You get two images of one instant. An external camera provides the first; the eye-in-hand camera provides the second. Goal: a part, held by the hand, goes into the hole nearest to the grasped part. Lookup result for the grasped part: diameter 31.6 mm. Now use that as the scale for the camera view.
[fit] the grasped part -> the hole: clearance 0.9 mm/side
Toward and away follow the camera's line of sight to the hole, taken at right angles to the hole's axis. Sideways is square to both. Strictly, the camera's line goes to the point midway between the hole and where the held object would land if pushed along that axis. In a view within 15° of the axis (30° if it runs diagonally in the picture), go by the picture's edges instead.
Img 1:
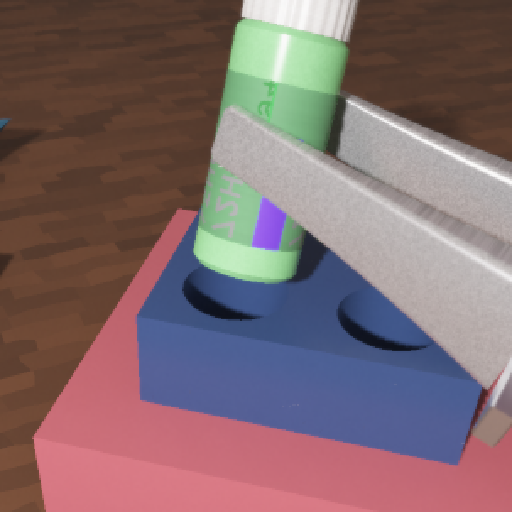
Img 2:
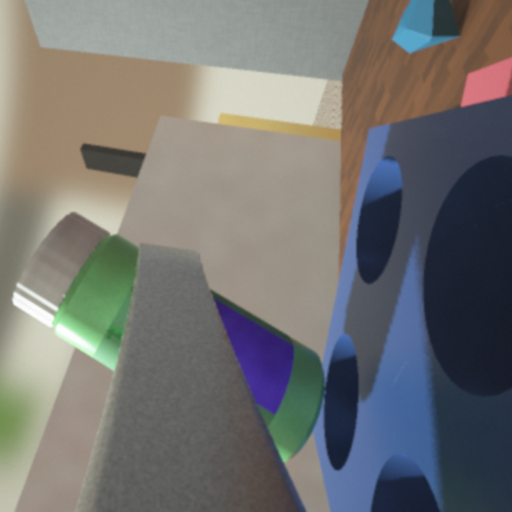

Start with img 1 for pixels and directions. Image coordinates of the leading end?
(243, 267)
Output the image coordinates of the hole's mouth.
(235, 288)
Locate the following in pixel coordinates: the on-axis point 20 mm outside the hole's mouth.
(238, 233)
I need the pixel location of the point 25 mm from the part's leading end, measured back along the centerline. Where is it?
(261, 185)
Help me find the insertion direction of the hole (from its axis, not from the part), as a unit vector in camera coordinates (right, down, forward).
[-0.06, 0.74, 0.67]
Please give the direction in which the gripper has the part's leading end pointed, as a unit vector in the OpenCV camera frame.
[-0.22, 0.90, 0.38]
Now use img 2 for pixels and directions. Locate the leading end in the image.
(294, 408)
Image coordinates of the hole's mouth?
(339, 398)
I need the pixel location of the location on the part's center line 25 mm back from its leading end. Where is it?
(213, 358)
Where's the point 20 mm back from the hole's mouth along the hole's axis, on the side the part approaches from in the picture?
(264, 378)
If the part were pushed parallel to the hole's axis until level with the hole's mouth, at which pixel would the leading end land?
(338, 420)
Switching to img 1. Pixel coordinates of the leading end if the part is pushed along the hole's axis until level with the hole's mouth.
(242, 298)
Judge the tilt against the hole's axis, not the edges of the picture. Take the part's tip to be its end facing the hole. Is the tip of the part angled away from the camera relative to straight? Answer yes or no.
no
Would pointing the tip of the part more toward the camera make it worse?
Yes
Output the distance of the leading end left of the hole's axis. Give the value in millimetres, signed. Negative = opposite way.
-2.1
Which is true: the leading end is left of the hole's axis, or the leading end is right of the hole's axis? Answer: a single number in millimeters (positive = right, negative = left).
2.1
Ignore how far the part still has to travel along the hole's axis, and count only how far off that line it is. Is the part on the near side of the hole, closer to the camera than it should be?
Yes
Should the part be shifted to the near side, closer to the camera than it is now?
No
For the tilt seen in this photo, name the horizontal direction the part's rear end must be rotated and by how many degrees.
Left, 9°
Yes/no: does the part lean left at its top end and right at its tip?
no
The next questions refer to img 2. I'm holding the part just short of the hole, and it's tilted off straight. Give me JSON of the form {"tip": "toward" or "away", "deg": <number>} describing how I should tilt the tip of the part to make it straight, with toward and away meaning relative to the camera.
{"tip": "toward", "deg": 14}
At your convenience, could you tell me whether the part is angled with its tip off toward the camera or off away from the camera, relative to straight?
Away
